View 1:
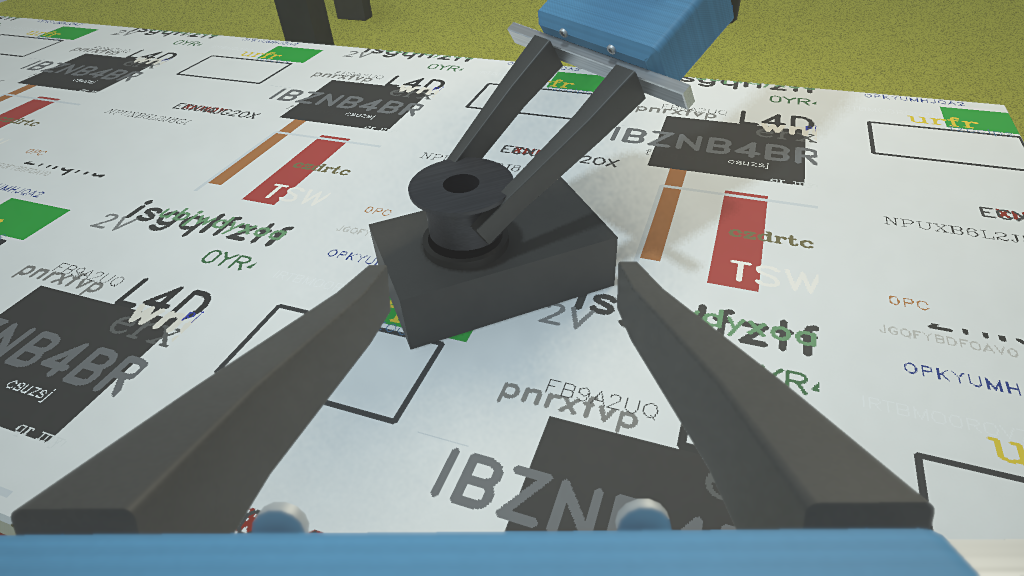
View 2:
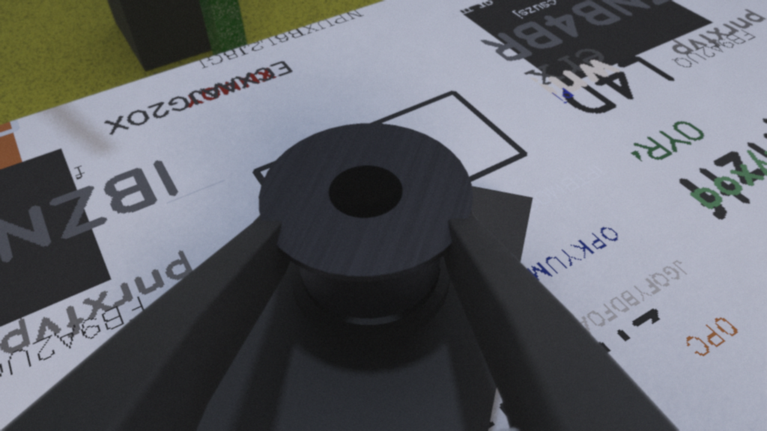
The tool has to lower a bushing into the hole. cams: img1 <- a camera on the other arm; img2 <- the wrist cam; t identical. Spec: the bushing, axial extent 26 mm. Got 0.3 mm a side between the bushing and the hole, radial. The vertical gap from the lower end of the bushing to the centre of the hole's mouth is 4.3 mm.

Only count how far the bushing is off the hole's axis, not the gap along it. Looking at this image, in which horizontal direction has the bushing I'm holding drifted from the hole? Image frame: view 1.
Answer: To the right.

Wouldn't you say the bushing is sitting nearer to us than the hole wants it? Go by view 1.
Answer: No

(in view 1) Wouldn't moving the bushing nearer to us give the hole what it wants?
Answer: Yes
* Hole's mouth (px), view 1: (465, 236)
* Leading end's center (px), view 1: (466, 228)
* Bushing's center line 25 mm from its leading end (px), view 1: (461, 186)
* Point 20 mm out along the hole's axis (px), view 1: (461, 203)
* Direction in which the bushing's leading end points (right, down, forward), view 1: [0.04, 0.76, 0.64]
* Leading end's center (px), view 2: (369, 259)
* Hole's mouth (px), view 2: (370, 265)
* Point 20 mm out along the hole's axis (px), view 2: (367, 217)
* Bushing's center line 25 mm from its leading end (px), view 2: (365, 195)
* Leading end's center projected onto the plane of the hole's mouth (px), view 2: (370, 269)
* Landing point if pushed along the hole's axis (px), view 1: (467, 235)

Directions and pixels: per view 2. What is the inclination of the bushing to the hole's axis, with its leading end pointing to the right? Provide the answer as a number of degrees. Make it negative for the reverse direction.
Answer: 0.0
